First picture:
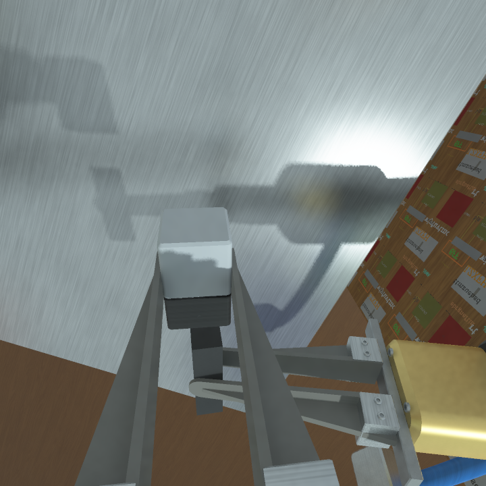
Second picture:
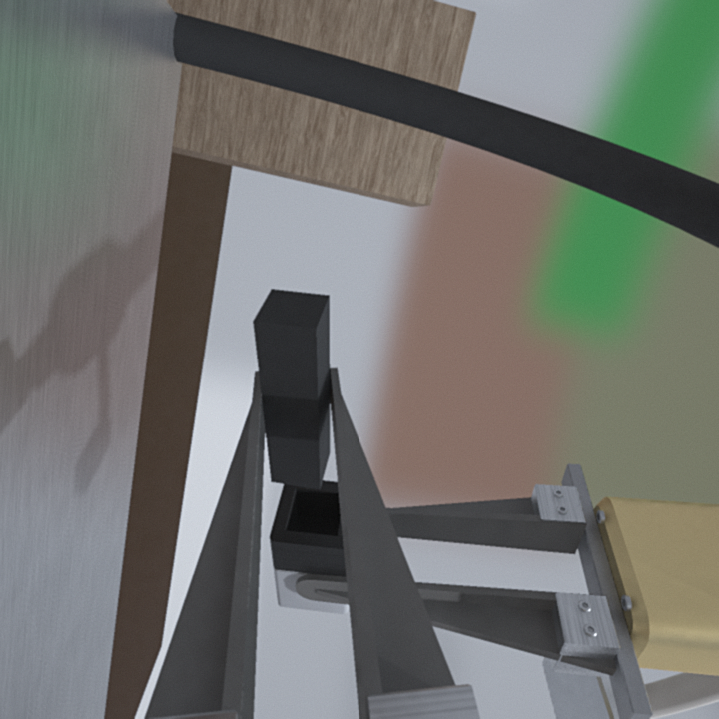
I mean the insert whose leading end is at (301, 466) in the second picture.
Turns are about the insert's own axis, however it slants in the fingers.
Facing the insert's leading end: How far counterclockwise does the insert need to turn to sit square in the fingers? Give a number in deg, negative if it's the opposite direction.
-15
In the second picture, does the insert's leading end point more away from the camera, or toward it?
Away
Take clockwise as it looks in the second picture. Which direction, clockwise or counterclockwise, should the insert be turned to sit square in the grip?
Counterclockwise
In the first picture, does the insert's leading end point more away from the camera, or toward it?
Toward
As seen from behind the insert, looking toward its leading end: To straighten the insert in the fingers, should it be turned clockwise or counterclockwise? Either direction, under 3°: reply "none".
Counterclockwise
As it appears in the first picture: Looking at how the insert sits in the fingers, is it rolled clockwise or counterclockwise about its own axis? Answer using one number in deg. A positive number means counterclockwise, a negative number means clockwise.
15
